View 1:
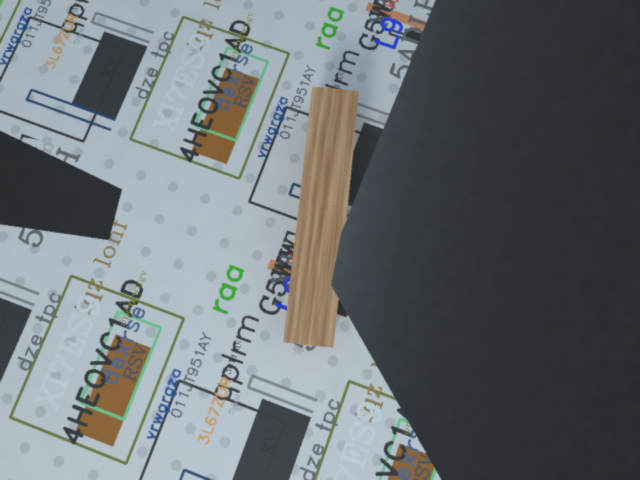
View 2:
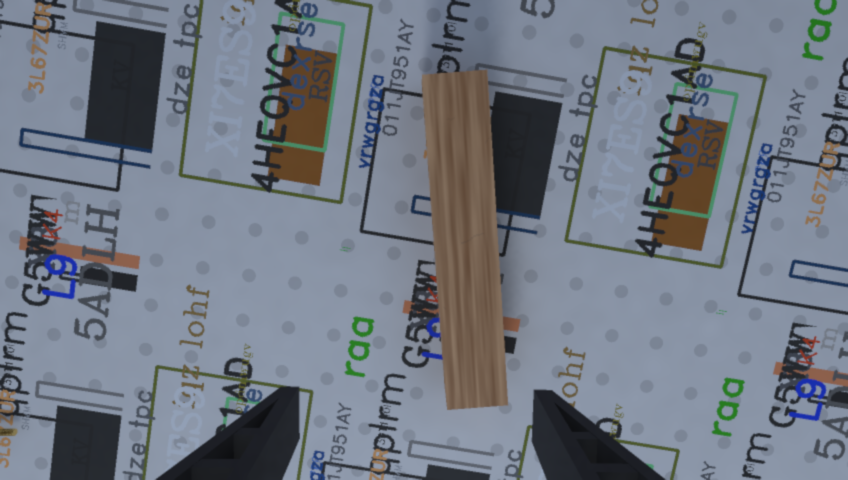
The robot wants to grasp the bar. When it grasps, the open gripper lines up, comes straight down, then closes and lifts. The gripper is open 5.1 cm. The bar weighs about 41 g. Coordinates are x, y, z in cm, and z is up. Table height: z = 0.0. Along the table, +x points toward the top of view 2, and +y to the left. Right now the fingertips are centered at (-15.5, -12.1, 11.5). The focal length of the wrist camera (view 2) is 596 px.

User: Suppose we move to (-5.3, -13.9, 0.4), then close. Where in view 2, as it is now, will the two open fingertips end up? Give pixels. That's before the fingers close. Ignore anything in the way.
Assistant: (395, 37) and (528, 39)

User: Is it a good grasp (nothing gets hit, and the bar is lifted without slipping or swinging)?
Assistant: No.

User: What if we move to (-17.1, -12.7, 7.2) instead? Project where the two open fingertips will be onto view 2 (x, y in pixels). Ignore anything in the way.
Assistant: (347, 401) and (521, 403)

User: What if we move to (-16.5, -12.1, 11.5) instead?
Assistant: (300, 456) and (531, 459)

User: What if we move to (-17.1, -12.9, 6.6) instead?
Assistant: (357, 394) and (524, 397)
